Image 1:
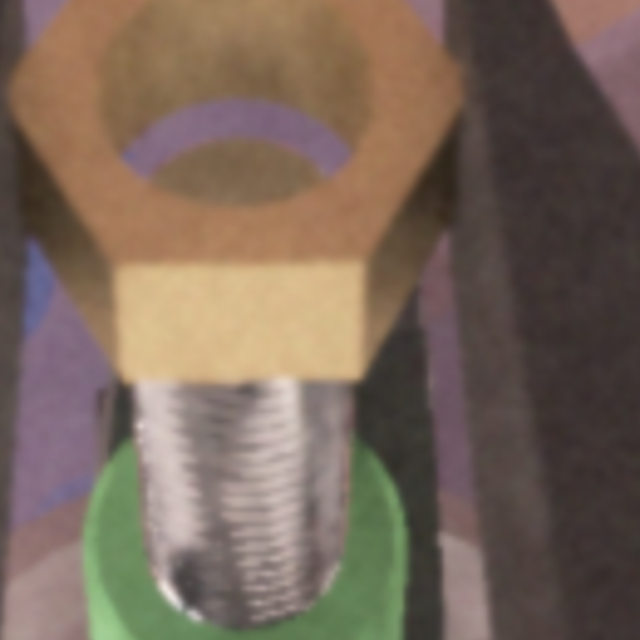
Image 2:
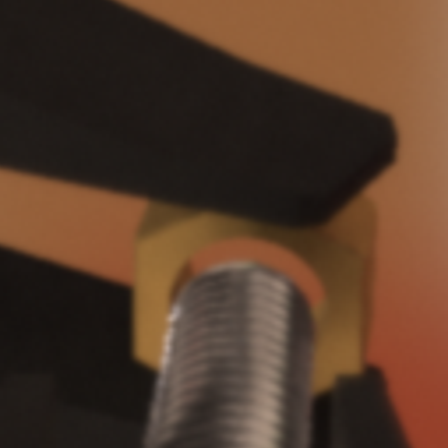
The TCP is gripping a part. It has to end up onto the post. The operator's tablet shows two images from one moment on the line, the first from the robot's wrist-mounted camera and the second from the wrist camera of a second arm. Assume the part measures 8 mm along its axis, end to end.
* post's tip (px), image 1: [239, 234]
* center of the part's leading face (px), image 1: [237, 210]
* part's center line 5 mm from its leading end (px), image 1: [236, 139]
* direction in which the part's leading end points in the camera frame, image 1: [0.03, 0.70, 0.71]
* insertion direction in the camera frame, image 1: [0.03, 0.65, 0.76]
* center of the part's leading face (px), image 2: [248, 310]
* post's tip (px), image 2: [243, 321]
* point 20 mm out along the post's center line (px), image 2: [261, 191]
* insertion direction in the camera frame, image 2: [-0.09, 0.43, -0.90]
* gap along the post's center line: 1.6 mm
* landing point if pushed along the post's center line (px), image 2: [246, 321]
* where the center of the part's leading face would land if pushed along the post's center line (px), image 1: [238, 229]
